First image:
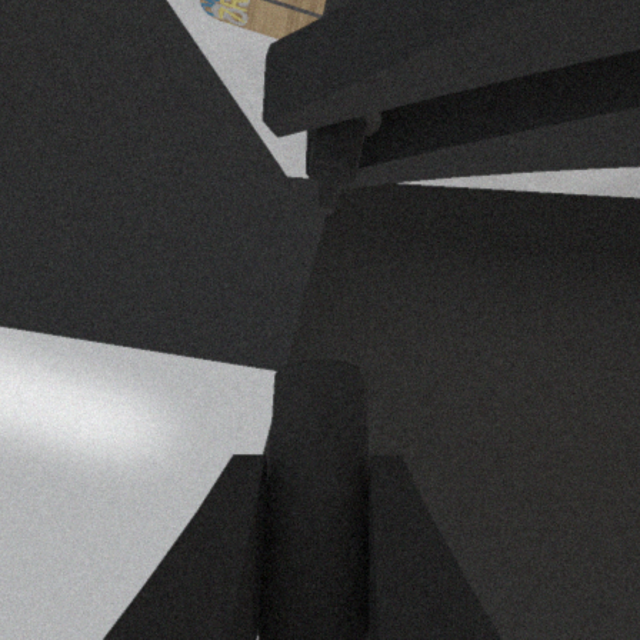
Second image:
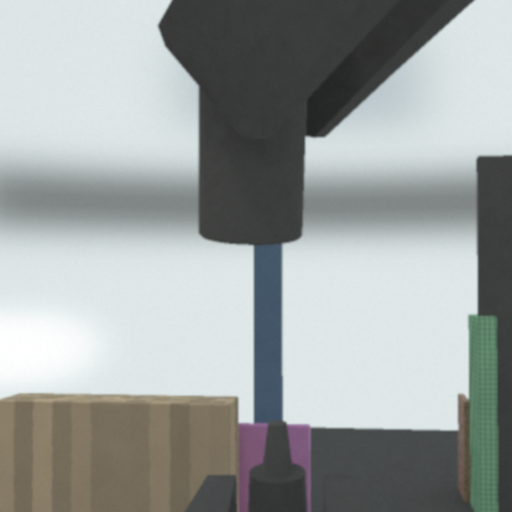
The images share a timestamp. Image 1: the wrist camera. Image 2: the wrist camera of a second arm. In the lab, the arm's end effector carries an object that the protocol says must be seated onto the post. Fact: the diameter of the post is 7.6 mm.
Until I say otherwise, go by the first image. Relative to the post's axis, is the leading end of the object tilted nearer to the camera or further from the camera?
further
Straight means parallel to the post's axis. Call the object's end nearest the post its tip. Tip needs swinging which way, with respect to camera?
Toward the camera.
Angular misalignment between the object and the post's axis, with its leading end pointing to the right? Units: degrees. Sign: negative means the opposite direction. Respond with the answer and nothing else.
-7.1
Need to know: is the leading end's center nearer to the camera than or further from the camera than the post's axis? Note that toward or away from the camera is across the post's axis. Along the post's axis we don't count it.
further
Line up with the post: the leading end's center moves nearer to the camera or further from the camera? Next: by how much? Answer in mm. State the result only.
nearer, 1.7 mm
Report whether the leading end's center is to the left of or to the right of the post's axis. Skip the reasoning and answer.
right
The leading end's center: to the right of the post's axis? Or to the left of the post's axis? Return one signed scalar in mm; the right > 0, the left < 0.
3.0
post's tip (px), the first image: (325, 210)
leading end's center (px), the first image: (321, 375)
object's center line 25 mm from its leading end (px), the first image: (315, 596)
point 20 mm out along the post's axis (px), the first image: (301, 349)
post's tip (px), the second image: (277, 422)
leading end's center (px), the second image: (250, 236)
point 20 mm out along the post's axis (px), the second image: (276, 256)
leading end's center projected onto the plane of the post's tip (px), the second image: (252, 427)
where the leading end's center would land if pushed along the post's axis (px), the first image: (345, 219)
